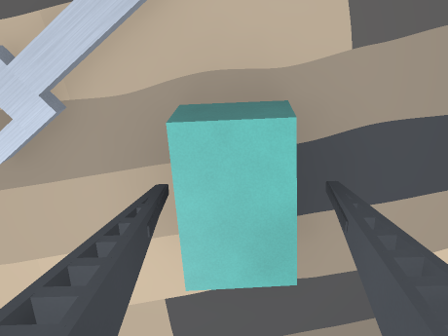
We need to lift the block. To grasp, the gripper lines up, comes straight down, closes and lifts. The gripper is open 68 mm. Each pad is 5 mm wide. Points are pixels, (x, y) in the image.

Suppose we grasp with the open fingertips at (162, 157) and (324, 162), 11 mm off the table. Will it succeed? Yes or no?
Yes
